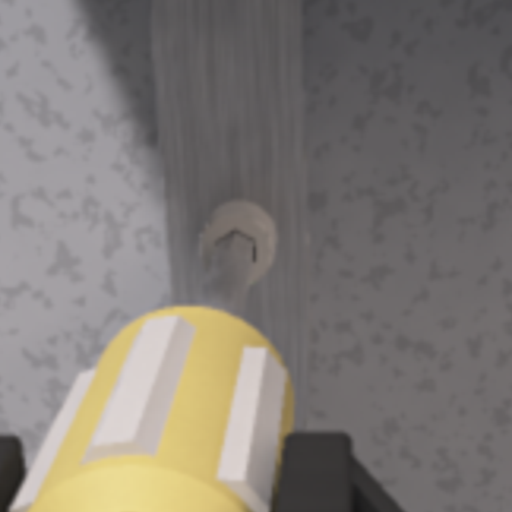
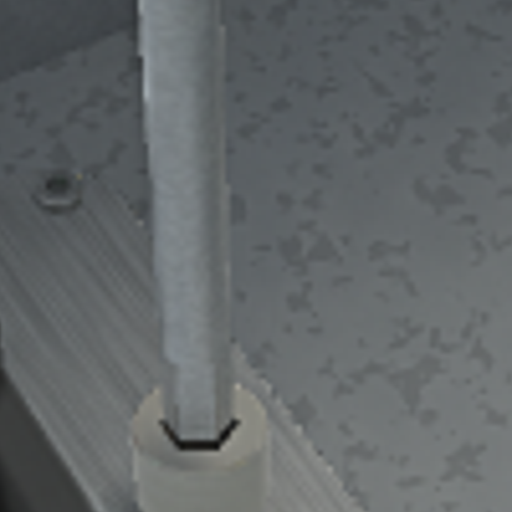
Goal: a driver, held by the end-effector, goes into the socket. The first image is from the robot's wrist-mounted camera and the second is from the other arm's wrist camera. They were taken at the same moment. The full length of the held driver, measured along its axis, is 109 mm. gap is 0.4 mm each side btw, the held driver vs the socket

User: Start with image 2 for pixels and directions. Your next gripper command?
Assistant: It's lined up and straight, so guide it straight in.
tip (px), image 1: [236, 250]
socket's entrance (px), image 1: [236, 251]
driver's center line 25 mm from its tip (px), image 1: [222, 299]
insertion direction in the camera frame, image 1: [0.03, -0.48, 0.88]
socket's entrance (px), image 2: [199, 423]
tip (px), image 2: [198, 420]
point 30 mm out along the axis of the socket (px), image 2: [188, 167]
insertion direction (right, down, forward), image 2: [0.03, 0.62, 0.78]
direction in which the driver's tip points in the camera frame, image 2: [0.03, 0.62, 0.78]
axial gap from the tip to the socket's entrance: 0 mm
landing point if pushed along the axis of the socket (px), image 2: [198, 422]
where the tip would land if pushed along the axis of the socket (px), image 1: [236, 250]
